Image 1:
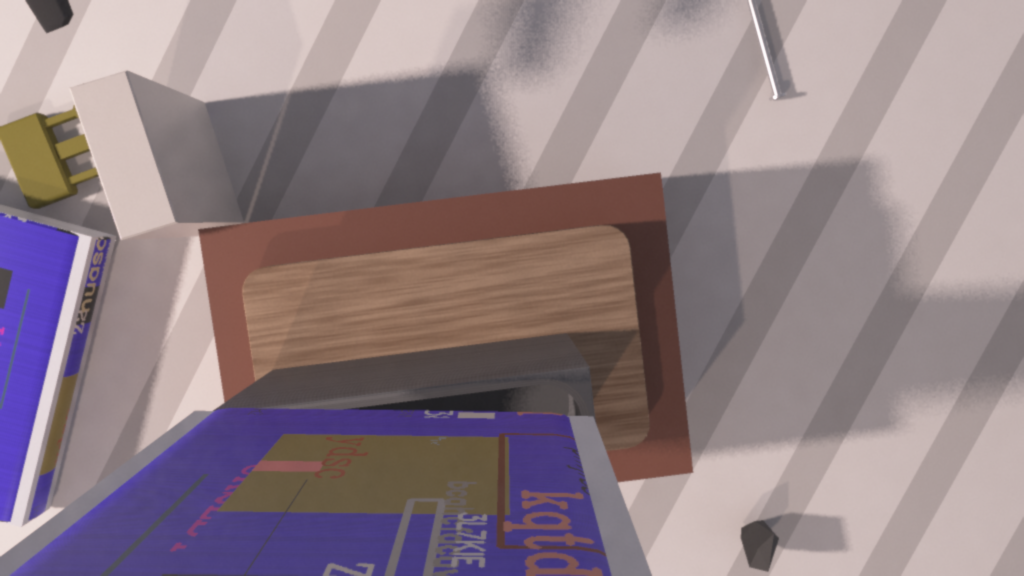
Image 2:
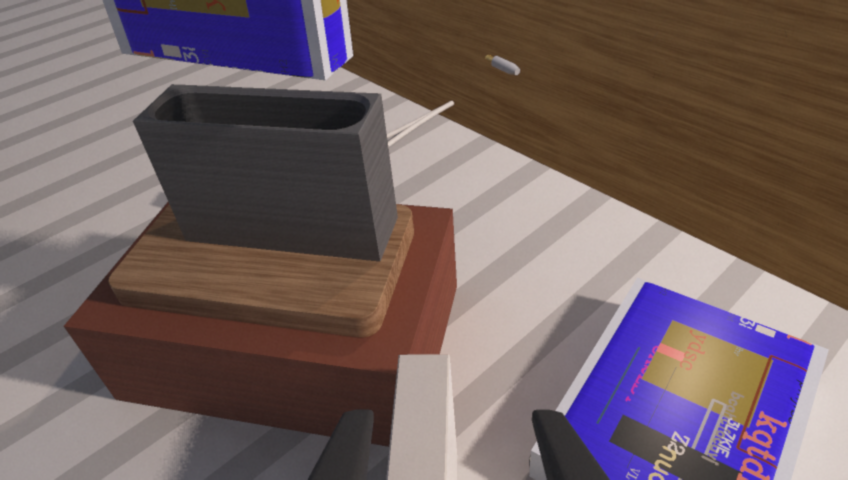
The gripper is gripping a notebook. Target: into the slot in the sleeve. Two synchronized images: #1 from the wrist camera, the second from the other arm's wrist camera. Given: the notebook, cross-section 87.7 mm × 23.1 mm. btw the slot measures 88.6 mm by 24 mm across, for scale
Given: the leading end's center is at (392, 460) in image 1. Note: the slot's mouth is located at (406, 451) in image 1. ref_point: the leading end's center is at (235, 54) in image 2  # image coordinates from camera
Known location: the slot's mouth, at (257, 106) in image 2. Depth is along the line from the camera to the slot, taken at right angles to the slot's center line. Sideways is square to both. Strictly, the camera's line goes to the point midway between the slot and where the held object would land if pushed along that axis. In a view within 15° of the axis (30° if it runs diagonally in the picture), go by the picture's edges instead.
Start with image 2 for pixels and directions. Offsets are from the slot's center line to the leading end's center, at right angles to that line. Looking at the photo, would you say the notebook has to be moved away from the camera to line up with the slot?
Yes
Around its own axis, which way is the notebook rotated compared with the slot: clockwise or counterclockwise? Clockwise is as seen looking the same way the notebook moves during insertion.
clockwise
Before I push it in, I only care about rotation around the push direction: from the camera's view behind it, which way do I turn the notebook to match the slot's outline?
Counterclockwise
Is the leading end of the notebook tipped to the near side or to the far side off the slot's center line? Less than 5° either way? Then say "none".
none
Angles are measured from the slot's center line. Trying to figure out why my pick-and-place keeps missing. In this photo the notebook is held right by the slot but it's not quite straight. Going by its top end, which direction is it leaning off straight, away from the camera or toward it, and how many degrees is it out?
Away from the camera, 2°
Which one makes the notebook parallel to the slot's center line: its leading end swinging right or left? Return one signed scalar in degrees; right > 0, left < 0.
+2
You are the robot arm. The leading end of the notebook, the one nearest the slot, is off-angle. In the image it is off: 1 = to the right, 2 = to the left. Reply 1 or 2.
2
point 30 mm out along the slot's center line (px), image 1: (392, 488)
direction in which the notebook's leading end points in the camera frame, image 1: [-0.01, -0.13, 0.99]
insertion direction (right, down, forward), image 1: [-0.02, -0.08, 1.00]
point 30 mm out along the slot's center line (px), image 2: (236, 34)
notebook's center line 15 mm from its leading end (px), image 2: (225, 13)
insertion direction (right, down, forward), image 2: [0.07, 0.74, 0.66]
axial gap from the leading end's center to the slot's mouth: 2.41 cm
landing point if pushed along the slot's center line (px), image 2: (252, 112)
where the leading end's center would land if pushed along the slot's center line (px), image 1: (403, 433)
